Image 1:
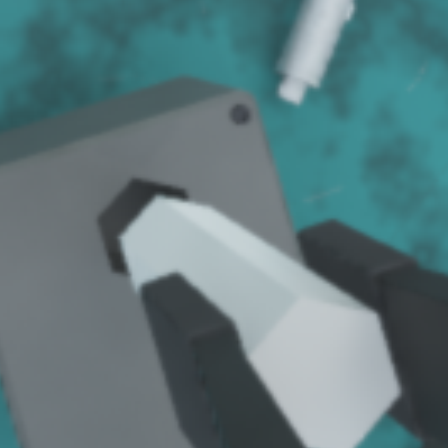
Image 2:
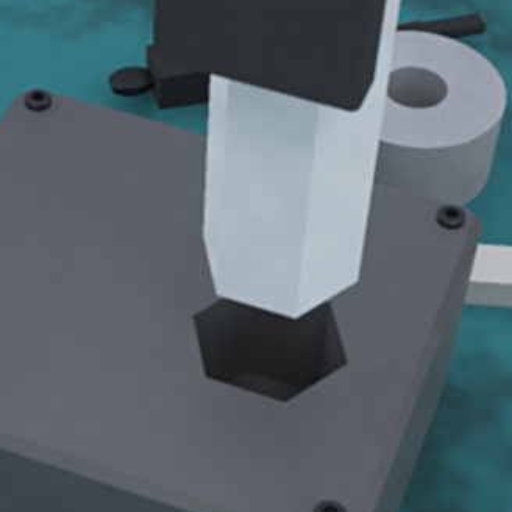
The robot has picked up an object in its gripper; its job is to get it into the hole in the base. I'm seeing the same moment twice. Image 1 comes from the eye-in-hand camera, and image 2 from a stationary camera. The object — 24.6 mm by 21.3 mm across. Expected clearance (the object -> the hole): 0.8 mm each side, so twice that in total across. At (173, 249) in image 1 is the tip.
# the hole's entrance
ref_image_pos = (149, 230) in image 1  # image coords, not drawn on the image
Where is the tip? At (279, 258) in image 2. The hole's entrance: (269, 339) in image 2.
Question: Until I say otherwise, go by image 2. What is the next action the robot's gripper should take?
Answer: It's lined up and straight, so slide it straight in.
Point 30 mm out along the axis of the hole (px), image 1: (190, 265)
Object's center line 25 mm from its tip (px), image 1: (213, 283)
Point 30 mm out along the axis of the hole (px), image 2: (283, 202)
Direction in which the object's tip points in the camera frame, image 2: [-0.02, 0.65, 0.76]
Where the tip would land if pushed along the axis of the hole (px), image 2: (271, 340)
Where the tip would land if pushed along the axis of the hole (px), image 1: (148, 229)

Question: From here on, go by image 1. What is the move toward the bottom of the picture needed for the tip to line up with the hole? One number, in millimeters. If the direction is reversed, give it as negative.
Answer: 0

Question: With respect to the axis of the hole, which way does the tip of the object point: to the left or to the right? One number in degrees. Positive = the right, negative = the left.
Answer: -0.2
